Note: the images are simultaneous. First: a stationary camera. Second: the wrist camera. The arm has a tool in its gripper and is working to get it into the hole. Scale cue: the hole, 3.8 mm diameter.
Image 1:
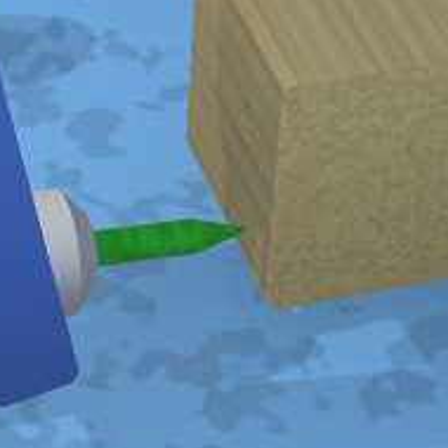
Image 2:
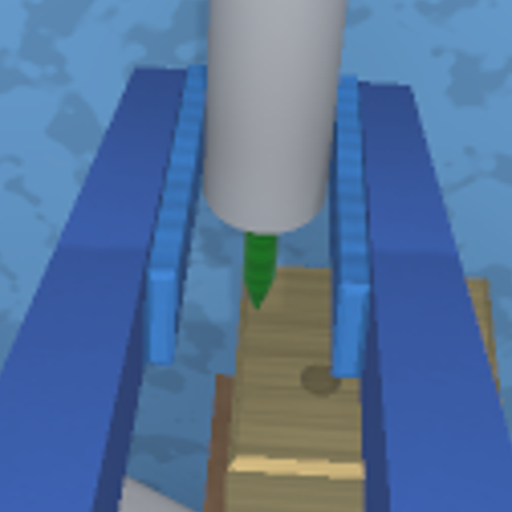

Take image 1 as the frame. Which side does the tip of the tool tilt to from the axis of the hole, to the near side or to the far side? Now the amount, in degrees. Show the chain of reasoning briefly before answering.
If it were straight, the tool would be seen about 74° from end-on
It's seen about 72° from end-on
Its rear end leans 74 - 72 = 2° to the near side, so its tip points to the far side
=> 2 degrees to the far side
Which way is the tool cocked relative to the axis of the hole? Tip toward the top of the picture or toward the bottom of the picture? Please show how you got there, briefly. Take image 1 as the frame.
Tip at [244, 229]
10 mm back along its center line: [132, 244]
If it were straight, that would be at [132, 249]
The difference has a component of 5.3 px toward the top of the picture
At about 11.89 px/mm, that's 5.3 / 11.89 = 0.4 mm
Its rear end leans asin(0.4 / 10) = 2° that way, so its tip points toward the bottom of the picture
=> Down
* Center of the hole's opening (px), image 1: [248, 123]
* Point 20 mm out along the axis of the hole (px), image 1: [21, 160]
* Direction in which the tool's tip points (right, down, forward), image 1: [0.95, -0.13, 0.29]
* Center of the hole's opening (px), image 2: [320, 379]
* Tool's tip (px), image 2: [256, 308]
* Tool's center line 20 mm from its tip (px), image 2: [267, 154]
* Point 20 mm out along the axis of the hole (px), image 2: [336, 219]
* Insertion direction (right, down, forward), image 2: [-0.04, 0.81, 0.59]
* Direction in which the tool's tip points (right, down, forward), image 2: [-0.05, 0.78, 0.63]
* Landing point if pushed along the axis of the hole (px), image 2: [255, 323]
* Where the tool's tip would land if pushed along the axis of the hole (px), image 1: [267, 225]
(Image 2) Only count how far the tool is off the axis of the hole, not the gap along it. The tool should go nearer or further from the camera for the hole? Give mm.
Nearer, 6.1 mm.
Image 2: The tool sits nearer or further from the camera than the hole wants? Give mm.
Further, 6.1 mm.
